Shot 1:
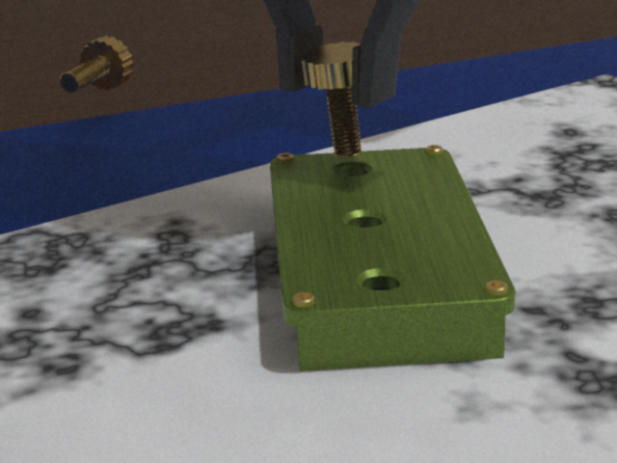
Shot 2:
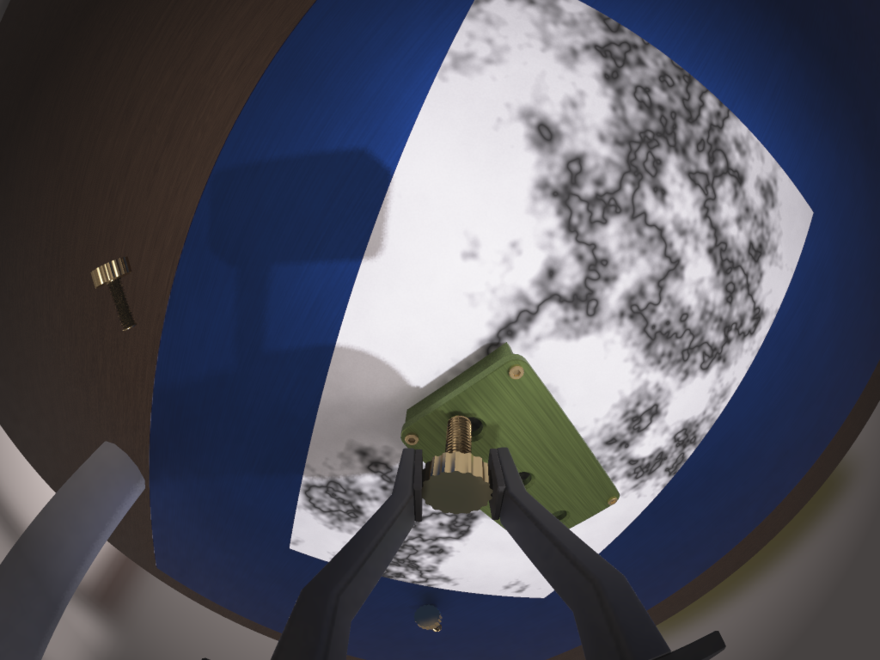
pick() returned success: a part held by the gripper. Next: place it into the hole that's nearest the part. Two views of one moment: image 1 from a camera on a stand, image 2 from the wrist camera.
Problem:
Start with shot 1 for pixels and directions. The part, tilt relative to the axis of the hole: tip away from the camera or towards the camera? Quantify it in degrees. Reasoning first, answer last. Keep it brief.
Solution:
If it were straight, the part would be seen about 70° from end-on
It's seen about 69° from end-on
Its tail end leans 70 - 69 = 1° towards the camera, so its tip points away from the camera
Final answer: 1 degree away

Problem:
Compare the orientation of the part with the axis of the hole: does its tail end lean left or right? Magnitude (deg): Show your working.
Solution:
Tip at (348, 153)
30 mm back along its center line: (337, 70)
If it were straight, that would be at (346, 69)
The difference has a component of 8.3 px left
At about 2.96 px/mm, that's 8.3 / 2.96 = 2.8 mm
Its tail end leans asin(2.8 / 30) = 5° that way, so its tip points right
Final answer: 5 degrees left

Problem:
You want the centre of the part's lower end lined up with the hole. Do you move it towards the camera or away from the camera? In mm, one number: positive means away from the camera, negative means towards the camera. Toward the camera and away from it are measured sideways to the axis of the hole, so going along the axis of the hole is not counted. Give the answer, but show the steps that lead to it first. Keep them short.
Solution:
Shot 1: tip at (348, 153), hole at (351, 168)
Shot 2: tip at (459, 424), hole at (470, 429)
Let g be the gap along the axis, d the offset away from shot 1's camera, and s the offset to the right in shot 1
s ≈ -1.2 mm
In shot 1 it looks 5.5 mm out along the axis: 0.93 g + 0.36 d = 5.5
In shot 2 it looks -2.9 mm out along the axis: 0.62 g - 0.71 d - 0.34 s = -2.9
Solving: g = 3.1 mm, d = 7.3 mm
Final answer: -7.3

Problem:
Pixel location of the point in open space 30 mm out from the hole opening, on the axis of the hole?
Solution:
(349, 84)

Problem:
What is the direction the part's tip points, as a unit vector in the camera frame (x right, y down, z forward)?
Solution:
[0.13, 0.90, 0.42]

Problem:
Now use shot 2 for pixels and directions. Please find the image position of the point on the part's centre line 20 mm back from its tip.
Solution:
(457, 459)

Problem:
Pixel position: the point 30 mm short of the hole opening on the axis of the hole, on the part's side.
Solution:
(476, 480)

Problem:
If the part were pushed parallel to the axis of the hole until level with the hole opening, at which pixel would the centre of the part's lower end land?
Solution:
(459, 419)

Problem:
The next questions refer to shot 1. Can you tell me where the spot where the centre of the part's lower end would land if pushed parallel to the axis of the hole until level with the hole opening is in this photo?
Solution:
(348, 161)

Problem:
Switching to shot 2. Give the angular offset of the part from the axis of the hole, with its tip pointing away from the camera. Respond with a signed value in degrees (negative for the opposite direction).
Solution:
-3

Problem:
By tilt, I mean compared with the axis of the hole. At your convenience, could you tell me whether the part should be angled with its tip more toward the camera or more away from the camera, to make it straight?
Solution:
Away
